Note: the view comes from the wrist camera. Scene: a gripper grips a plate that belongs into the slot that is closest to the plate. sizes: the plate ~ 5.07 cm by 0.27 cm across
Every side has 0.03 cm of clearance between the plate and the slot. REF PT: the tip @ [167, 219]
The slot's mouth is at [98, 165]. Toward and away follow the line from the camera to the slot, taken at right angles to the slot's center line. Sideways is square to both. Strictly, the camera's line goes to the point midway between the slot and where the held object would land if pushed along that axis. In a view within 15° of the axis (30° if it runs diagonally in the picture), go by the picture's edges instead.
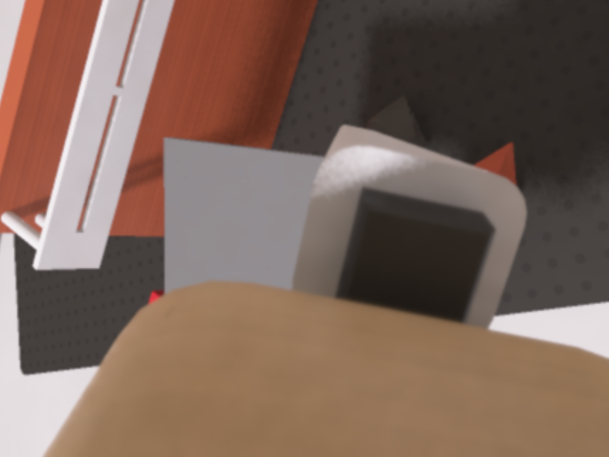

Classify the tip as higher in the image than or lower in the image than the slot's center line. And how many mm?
lower, 3.6 mm

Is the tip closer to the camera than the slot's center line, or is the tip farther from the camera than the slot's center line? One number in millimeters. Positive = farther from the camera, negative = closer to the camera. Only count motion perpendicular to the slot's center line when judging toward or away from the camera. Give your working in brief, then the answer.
Tip at [167, 219], slot at [98, 165]
Gap along the axis ≈ 45.2 mm
Pushed straight in, it lands at [90, 172]
Its miss has a component of 2.2 px closer to the camera
Scale that way ≈ 2.44 px/mm
Offset = 2.2 / 2.44 = 0.9 mm
=> -0.9

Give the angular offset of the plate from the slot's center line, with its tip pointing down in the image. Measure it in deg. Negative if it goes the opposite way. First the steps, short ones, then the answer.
Tip at [167, 219]
50 mm back along its center line: [290, 249]
If it were straight, that would be at [281, 287]
The difference has a component of 37.9 px up in the image
At about 3.84 px/mm, that's 37.9 / 3.84 = 9.9 mm
Its rear end leans asin(9.9 / 50) = 11° that way, so its tip points down in the image
=> +11

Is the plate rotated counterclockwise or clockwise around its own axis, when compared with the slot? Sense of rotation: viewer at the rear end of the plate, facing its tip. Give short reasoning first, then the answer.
Across its tip, its midline runs from [167, 137] to [167, 297]
Matched to the slot, that would run from [179, 138] to [155, 299]
So it's rolled about 10° counterclockwise
=> counterclockwise

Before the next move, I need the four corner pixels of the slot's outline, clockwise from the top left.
[113, 94], [121, 96], [83, 232], [75, 232]

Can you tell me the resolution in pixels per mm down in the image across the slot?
2.9

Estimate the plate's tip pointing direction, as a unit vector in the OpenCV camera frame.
[-0.80, -0.13, 0.58]

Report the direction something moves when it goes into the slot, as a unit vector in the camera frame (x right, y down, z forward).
[-0.75, -0.34, 0.57]

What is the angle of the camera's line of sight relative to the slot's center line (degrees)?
36°

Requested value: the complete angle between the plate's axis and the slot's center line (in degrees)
12°
